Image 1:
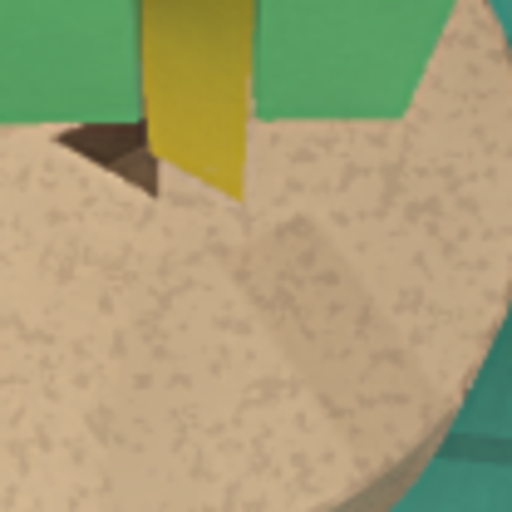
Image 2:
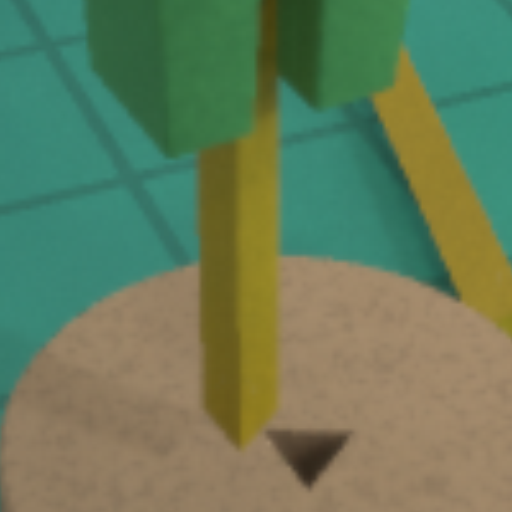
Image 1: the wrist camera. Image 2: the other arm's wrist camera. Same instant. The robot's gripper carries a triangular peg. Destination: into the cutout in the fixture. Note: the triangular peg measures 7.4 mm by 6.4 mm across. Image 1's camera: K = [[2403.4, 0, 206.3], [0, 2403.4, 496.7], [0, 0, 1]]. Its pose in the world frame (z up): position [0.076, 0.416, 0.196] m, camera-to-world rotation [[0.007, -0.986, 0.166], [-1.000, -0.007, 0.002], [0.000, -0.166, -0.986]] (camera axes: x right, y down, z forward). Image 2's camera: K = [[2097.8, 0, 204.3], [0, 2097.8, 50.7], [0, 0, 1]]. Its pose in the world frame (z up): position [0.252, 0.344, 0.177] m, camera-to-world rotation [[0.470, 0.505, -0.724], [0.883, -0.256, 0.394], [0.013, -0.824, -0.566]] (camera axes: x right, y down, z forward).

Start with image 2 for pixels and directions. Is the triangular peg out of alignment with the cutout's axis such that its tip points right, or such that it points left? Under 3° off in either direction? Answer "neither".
neither
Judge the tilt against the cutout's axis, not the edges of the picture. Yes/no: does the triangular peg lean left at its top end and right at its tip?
yes
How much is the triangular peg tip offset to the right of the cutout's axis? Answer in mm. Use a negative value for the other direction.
-7
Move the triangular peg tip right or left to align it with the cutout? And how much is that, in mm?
Right, 7 mm
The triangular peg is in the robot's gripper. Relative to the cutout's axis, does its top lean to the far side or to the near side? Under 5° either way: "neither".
neither
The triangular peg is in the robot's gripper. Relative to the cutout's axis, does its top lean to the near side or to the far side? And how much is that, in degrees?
Far side, 4°
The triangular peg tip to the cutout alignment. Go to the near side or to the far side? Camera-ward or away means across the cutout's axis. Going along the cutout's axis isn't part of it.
Far side
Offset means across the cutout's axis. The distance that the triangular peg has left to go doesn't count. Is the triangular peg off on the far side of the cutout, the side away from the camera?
No
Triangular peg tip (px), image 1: (211, 152)
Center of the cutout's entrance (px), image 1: (124, 139)
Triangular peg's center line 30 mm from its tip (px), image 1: (211, 26)
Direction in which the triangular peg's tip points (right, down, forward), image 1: [0.00, 0.10, 1.00]
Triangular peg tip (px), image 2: (240, 423)
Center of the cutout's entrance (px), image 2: (308, 449)
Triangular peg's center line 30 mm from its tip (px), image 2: (237, 159)
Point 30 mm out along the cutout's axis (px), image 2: (322, 205)
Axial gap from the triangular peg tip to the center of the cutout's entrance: 4 mm
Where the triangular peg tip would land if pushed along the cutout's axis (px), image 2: (239, 455)
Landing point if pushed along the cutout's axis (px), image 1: (211, 171)
